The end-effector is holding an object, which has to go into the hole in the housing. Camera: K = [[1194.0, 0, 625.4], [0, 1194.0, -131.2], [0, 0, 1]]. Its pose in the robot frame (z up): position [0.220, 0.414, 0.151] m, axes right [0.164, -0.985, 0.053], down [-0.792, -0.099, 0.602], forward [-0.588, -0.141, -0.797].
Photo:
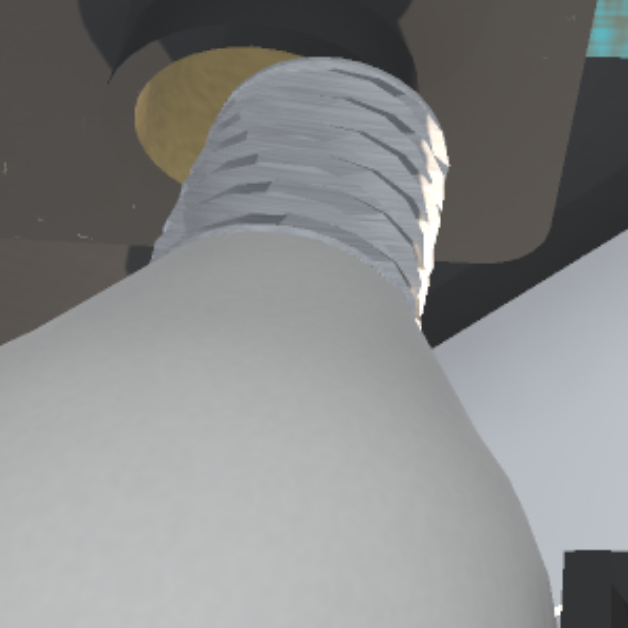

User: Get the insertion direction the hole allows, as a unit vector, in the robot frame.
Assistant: [0.00, 0.00, -1.00]
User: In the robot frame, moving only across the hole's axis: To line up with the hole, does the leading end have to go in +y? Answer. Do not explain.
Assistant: yes
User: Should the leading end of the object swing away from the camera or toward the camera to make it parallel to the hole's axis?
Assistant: toward
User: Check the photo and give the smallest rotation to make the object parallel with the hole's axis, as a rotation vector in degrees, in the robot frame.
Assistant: [4, -9, 0]
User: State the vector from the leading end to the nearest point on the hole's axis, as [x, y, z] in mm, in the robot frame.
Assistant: [-1.1, 8.2, 0.0]
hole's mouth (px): (259,131)
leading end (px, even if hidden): (333,145)
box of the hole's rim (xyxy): [134, 47, 380, 207]
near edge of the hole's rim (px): (274,49)
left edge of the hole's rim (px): (134,112)
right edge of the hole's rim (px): (379,150)
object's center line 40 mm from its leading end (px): (229,482)
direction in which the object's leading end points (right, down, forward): [-0.01, -0.46, 0.89]
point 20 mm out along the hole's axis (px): (220,292)
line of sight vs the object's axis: 42°
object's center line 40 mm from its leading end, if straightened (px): (264,527)
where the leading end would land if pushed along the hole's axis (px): (335,130)
